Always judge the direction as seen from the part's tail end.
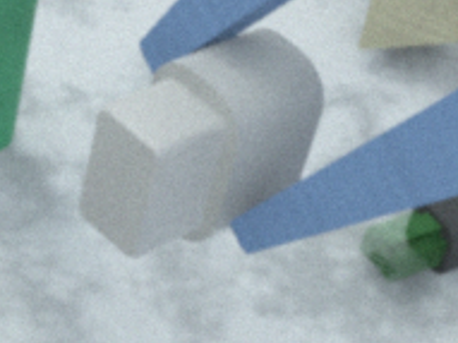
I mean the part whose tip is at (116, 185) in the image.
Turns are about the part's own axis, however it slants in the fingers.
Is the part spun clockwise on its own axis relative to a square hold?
yes
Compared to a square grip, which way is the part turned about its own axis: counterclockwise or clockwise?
clockwise
